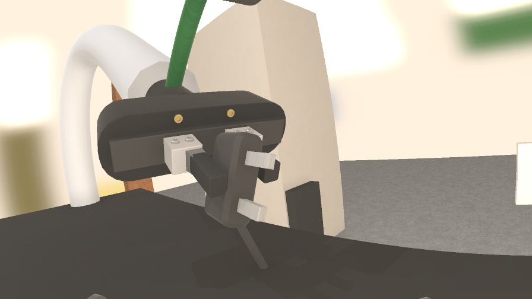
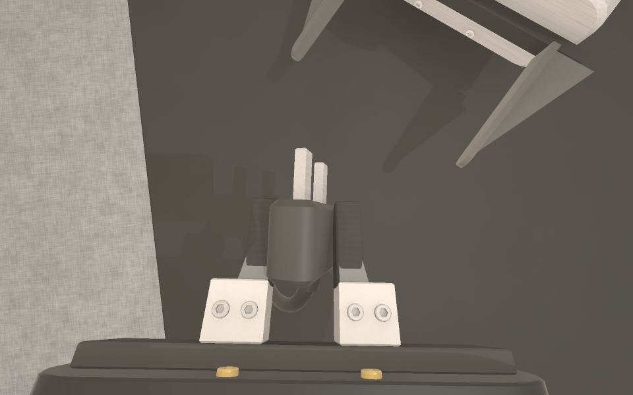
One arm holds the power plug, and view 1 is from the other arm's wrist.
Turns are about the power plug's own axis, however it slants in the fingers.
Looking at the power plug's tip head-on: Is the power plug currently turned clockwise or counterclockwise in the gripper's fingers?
Clockwise

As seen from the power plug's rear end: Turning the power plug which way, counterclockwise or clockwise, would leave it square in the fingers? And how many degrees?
Clockwise, 19°
